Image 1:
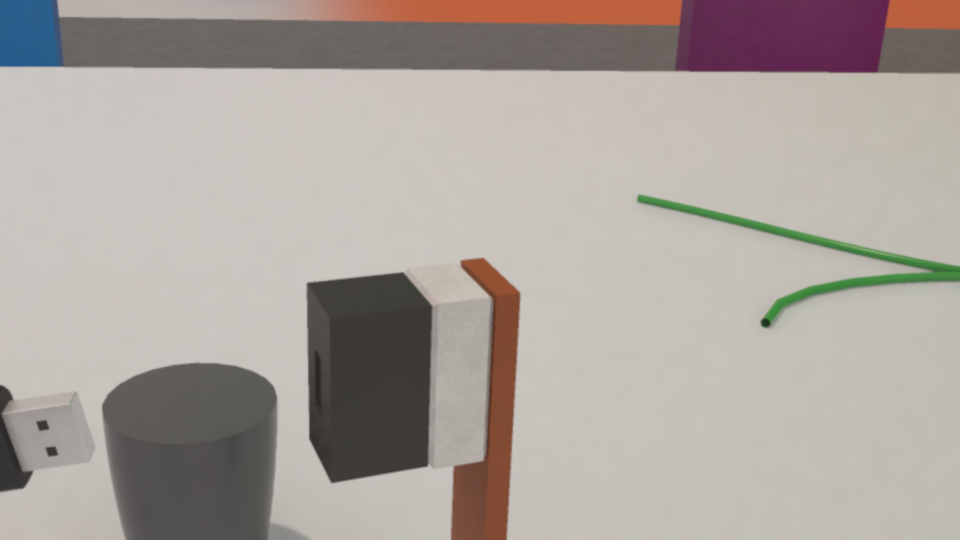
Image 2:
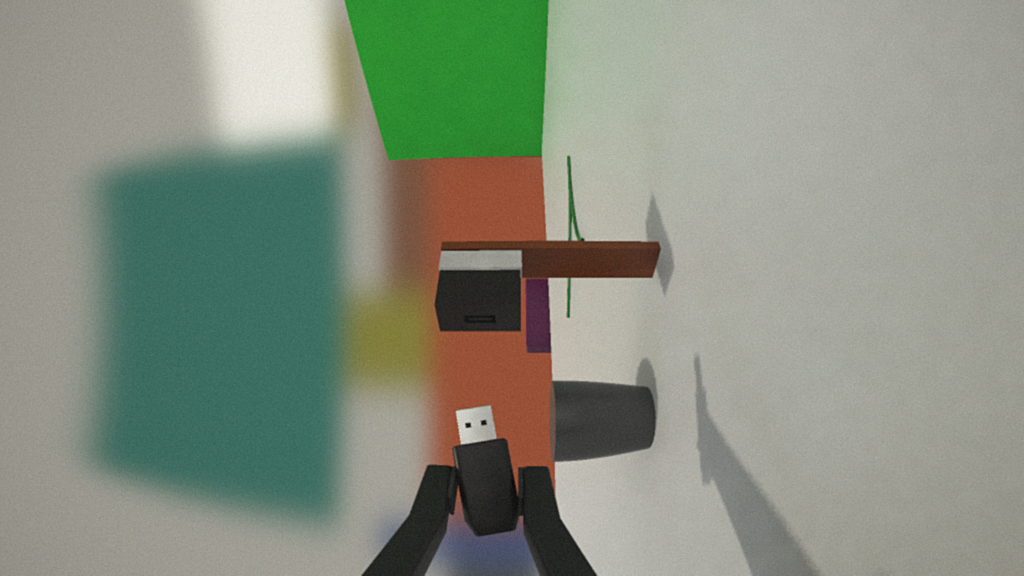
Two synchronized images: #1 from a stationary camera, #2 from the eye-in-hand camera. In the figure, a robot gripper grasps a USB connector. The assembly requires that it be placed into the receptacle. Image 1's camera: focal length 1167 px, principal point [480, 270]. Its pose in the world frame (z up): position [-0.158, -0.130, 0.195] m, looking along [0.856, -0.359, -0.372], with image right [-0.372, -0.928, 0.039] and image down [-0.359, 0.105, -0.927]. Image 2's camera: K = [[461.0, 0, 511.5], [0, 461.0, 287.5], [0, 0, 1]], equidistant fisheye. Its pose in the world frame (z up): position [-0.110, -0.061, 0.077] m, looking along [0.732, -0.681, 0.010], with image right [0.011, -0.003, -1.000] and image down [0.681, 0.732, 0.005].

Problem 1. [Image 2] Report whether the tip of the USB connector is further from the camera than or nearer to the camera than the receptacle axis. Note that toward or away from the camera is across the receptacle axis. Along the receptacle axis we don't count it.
nearer

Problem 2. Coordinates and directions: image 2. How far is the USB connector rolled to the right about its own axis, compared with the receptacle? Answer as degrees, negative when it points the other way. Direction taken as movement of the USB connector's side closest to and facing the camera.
1

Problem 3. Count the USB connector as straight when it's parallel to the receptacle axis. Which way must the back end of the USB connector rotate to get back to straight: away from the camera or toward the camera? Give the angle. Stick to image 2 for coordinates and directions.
Toward the camera, 18°

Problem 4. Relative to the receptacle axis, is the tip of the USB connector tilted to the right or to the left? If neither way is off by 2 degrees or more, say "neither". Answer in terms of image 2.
left

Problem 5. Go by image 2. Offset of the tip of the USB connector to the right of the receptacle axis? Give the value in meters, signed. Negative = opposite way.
-0.0005
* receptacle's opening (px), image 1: [318, 383]
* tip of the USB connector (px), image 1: [83, 426]
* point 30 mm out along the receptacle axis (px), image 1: [154, 407]
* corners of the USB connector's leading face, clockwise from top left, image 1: [77, 390], [96, 448], [90, 462], [70, 403]
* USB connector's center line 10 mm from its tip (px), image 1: [26, 435]
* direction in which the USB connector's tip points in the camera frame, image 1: [0.99, -0.15, -0.02]
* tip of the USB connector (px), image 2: [473, 408]
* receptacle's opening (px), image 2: [480, 319]
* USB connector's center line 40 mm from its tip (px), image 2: [494, 523]
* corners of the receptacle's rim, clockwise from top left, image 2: [463, 315], [495, 315], [495, 323], [465, 323]
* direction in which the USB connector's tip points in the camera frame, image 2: [-0.18, -0.90, 0.39]
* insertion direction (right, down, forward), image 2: [0.00, -0.73, 0.68]
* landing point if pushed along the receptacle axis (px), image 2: [479, 313]
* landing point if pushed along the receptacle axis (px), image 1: [323, 392]
